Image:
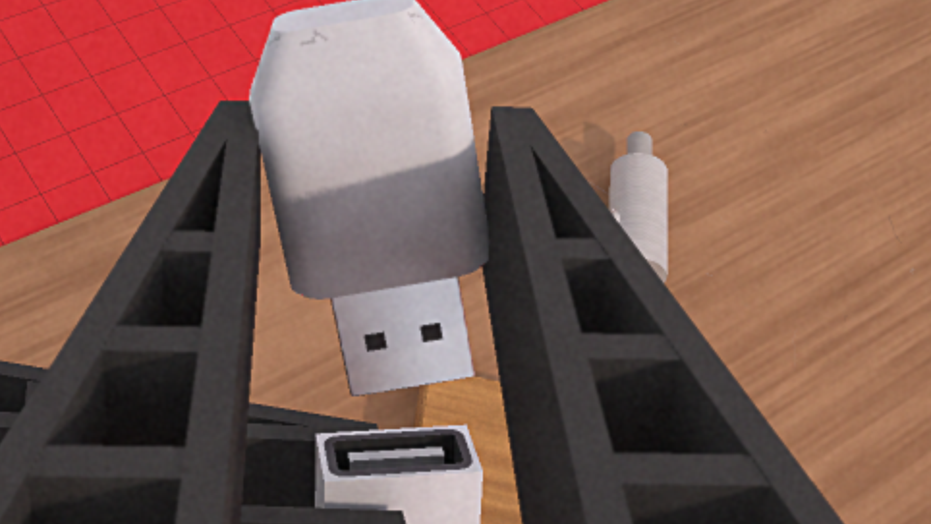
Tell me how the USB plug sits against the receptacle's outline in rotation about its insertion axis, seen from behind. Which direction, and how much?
Clockwise, 6 degrees
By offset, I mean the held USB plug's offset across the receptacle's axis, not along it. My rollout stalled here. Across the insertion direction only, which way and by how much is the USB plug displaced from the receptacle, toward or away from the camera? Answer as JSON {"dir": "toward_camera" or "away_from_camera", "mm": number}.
{"dir": "toward_camera", "mm": 2}
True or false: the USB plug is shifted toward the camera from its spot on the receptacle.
True
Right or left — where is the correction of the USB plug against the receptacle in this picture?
Left
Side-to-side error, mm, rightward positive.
1 mm
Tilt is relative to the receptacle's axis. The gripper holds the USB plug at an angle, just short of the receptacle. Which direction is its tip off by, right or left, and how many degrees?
Right, 11 degrees
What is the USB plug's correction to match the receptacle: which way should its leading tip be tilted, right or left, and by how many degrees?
Left, 11 degrees
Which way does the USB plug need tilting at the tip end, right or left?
Left
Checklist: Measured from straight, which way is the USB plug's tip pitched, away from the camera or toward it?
The tip is pitched 2° away from the camera.
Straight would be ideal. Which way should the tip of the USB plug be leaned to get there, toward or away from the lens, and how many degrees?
Toward the lens, 2°
